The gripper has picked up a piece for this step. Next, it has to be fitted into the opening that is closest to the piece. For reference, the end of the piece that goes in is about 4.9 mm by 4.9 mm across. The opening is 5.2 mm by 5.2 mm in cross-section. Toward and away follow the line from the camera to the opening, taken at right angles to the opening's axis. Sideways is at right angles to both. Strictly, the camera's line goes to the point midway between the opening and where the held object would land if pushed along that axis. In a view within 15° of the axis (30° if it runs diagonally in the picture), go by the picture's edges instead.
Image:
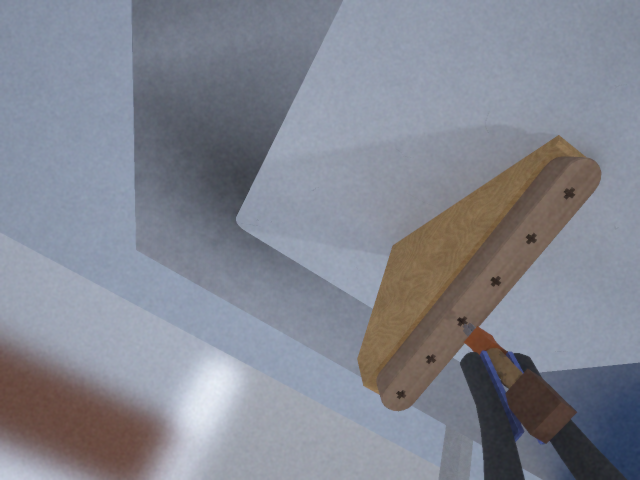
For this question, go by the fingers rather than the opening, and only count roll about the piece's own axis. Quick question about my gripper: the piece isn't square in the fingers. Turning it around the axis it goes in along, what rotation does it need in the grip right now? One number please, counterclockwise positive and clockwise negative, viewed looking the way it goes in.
31°
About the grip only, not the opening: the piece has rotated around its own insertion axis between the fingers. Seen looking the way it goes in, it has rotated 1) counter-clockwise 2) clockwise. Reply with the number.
2
